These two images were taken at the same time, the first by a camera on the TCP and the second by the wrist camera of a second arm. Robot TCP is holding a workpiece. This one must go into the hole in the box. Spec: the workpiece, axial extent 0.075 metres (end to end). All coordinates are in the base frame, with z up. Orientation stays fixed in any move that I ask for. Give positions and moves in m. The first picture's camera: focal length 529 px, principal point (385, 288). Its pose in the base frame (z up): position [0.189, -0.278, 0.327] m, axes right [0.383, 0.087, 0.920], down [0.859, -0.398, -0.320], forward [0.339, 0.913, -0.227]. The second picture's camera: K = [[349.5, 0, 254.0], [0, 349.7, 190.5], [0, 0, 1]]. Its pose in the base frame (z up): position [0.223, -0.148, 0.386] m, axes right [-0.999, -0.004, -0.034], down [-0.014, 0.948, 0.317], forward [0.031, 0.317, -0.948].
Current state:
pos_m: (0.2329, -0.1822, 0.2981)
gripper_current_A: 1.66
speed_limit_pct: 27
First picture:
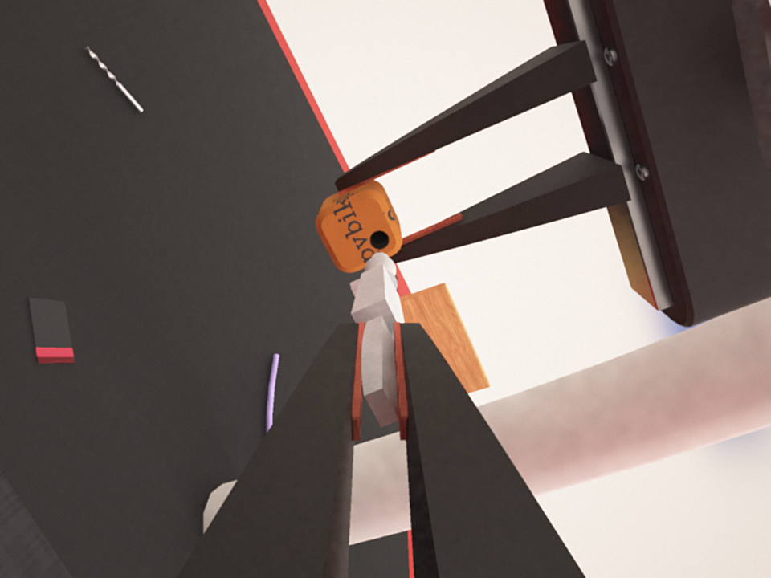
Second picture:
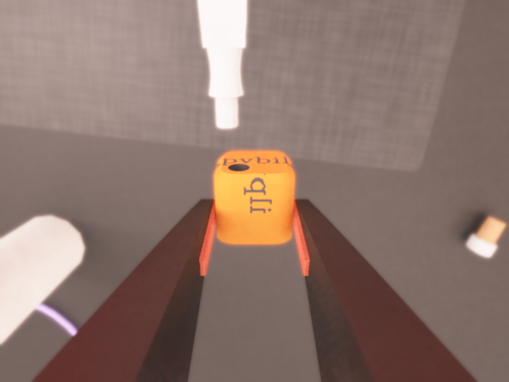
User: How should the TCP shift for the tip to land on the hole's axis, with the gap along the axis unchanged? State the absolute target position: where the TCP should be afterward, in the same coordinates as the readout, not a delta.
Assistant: (0.2300, -0.1821, 0.2991)
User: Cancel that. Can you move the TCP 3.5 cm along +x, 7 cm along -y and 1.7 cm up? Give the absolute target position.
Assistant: (0.2679, -0.2522, 0.3151)
